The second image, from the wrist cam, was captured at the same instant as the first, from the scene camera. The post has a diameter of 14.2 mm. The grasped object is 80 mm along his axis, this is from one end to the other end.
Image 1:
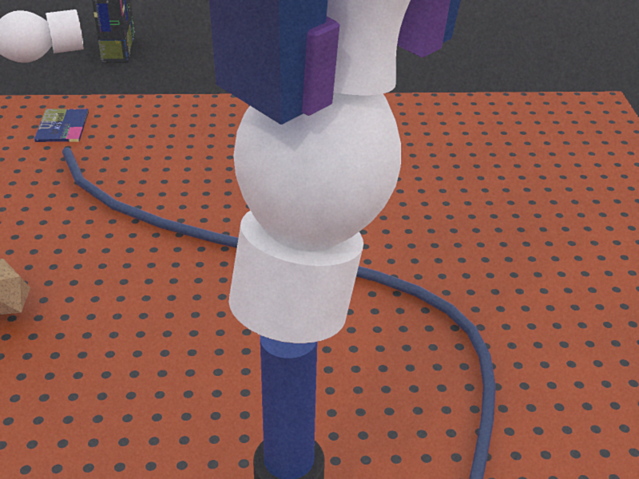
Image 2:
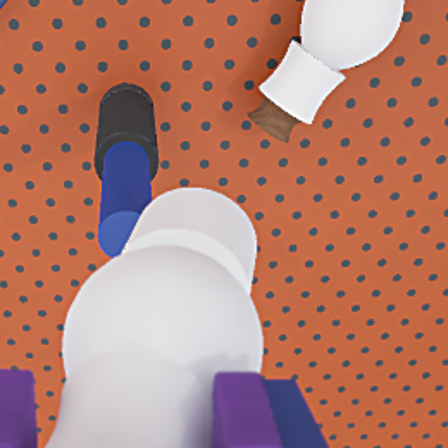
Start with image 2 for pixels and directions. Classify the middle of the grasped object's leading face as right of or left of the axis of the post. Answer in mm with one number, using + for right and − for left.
15.1
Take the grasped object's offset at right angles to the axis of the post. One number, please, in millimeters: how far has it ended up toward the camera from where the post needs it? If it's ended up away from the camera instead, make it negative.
+12.1 mm
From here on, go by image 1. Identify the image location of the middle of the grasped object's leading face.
(287,308)
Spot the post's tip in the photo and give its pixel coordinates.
(288,337)
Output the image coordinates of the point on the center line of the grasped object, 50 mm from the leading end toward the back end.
(332,79)
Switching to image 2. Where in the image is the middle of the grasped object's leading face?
(195,243)
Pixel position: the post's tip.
(126,236)
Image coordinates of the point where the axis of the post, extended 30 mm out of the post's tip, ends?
(126,303)
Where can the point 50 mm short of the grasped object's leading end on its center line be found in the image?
(141,409)
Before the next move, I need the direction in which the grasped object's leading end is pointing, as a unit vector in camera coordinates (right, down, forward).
[0.23, -0.48, 0.84]
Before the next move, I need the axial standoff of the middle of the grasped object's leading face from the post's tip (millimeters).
28.3 mm
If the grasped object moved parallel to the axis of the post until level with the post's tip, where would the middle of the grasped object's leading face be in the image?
(184,186)
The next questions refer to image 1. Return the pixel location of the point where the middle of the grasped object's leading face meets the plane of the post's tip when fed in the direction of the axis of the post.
(287,397)
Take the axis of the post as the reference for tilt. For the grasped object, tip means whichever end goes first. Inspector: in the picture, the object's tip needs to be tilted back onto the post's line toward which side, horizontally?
Right
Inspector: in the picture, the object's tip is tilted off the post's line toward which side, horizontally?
Left
